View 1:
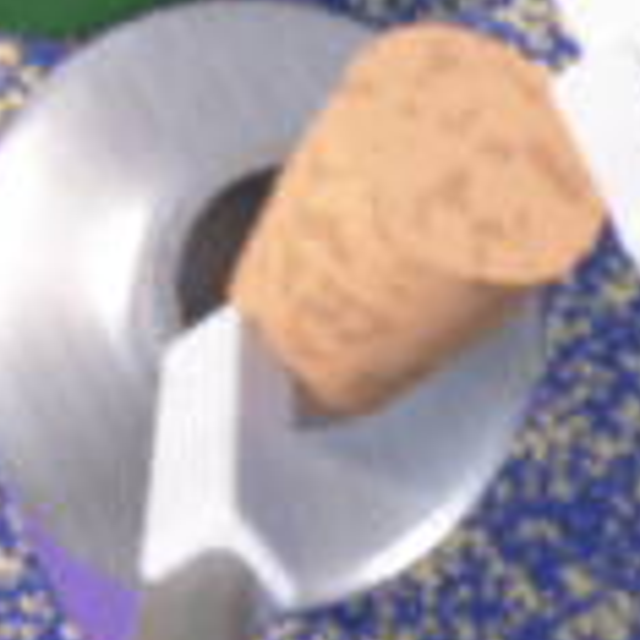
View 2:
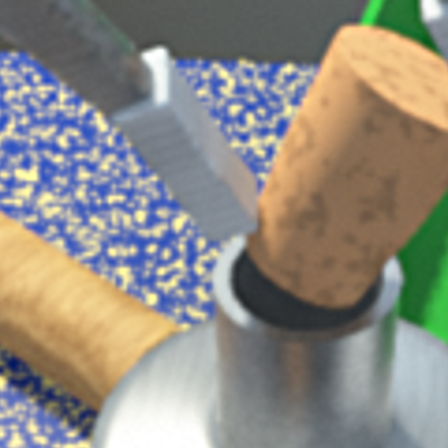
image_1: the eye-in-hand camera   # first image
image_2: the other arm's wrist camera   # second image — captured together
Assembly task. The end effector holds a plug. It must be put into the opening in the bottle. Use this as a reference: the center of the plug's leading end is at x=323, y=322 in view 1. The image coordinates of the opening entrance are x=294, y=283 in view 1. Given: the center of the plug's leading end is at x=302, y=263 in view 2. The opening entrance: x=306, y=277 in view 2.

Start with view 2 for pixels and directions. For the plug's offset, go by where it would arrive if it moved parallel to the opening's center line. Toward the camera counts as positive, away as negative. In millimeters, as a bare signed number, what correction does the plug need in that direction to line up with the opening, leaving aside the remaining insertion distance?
-4
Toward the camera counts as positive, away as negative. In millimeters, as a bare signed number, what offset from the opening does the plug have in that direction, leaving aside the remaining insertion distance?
4
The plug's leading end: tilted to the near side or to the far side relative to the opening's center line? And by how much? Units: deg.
12° to the near side
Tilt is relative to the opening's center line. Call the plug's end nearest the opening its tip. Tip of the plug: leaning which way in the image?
Left
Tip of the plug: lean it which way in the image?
Right
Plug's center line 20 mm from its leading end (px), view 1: x=416, y=214
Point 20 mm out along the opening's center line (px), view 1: x=326, y=276
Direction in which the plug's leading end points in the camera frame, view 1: [-0.35, 0.63, 0.69]
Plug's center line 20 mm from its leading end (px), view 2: x=374, y=146
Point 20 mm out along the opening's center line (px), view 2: x=309, y=166
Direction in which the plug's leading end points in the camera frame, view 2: [-0.42, 0.70, 0.58]
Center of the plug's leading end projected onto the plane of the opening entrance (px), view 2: x=301, y=296
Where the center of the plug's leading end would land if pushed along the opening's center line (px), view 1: x=313, y=323
